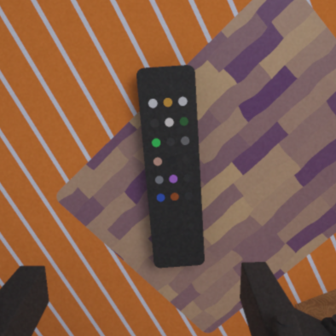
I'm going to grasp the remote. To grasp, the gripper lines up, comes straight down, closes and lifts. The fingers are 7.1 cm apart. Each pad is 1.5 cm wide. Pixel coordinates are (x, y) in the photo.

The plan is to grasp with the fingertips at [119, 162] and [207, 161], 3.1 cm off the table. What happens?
The fingers miss it, and close on air.
